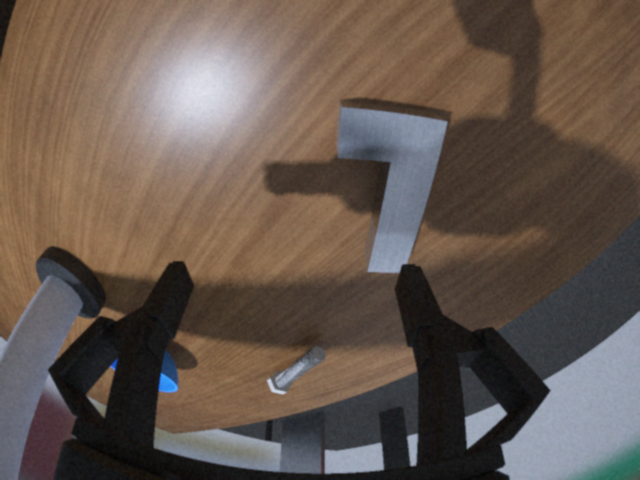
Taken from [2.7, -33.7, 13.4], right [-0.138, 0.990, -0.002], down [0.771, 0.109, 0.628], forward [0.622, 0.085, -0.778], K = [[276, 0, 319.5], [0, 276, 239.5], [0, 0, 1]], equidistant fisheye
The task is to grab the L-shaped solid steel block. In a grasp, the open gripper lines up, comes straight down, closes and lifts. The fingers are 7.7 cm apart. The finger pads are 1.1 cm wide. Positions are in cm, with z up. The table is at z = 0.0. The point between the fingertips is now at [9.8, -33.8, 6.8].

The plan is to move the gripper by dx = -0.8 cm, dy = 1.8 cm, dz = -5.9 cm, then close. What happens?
A finger hits the L-shaped solid steel block on the way in.

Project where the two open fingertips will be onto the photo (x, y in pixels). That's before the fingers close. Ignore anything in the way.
[261, 184] and [408, 186]
